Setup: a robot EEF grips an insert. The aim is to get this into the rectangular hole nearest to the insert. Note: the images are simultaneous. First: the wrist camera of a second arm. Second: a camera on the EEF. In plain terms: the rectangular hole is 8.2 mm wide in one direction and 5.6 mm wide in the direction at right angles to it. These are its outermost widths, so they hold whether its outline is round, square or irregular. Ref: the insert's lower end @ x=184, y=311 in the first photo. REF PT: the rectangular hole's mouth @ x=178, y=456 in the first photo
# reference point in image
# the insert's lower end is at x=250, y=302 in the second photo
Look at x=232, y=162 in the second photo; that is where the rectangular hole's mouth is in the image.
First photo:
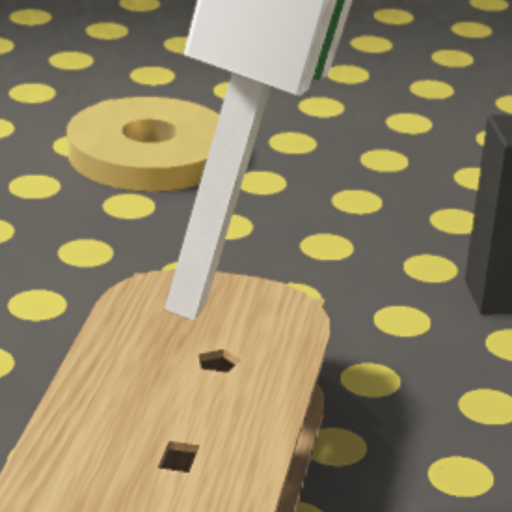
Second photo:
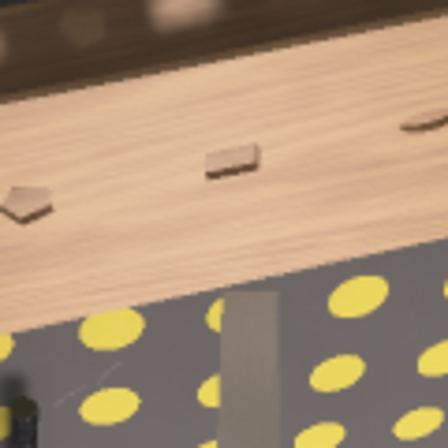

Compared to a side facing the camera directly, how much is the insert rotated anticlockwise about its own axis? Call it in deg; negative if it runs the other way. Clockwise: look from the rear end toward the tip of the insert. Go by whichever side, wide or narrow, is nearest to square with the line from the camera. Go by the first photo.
-9
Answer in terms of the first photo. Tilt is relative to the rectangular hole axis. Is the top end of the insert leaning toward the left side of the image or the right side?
Right side
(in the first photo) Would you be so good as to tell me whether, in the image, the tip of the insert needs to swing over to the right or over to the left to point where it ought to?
It needs to swing 15° over to the right.
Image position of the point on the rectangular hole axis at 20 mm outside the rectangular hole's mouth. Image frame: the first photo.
x=179, y=357
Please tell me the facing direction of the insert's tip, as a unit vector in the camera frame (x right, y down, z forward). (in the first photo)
[-0.30, 0.86, 0.42]
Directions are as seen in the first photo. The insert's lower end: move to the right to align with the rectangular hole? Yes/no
No
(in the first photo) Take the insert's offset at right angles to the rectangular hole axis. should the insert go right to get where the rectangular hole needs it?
no
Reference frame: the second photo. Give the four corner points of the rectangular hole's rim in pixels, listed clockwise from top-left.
x=204, y=153, x=258, y=142, x=259, y=170, x=206, y=181
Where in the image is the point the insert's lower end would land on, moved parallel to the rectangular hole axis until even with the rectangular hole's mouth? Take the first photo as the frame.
x=183, y=442
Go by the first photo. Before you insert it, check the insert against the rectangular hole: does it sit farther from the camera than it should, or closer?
Farther
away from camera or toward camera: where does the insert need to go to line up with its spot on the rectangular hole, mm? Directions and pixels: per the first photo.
toward camera, 4.1 mm
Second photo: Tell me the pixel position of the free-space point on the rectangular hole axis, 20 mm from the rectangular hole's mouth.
x=266, y=261
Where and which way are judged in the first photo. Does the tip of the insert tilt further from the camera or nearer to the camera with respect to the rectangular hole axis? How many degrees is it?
Nearer, 11°
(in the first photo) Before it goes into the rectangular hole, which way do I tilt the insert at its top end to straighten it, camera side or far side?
Camera side
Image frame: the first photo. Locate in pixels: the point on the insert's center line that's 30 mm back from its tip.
x=236, y=133
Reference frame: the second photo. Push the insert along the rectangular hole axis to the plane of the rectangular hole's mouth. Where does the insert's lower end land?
x=205, y=168
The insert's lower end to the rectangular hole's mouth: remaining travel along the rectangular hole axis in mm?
26.4 mm
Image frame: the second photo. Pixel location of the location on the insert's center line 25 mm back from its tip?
x=248, y=429
